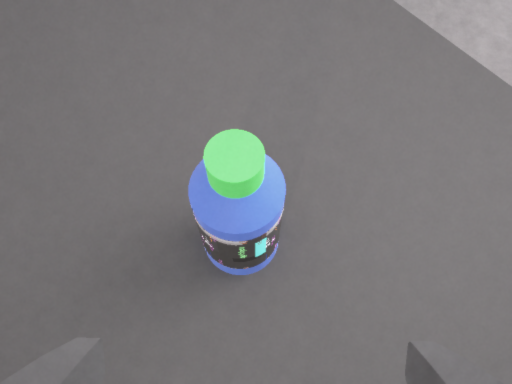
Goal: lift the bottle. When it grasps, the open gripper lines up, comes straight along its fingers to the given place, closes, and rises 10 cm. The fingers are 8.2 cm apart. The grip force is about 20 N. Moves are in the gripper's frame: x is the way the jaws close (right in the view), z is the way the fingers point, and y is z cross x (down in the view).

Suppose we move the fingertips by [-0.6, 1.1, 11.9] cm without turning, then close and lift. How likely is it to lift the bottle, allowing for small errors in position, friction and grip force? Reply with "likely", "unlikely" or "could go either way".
unlikely

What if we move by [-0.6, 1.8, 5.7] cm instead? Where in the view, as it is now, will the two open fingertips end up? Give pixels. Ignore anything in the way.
[141, 306] and [341, 308]

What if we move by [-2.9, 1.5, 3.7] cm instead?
[60, 327] and [287, 330]

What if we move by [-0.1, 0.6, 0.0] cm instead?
[101, 373] and [400, 376]

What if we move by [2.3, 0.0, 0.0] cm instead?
[187, 356] and [490, 359]

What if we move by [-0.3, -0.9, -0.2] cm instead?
[87, 331] and [401, 334]
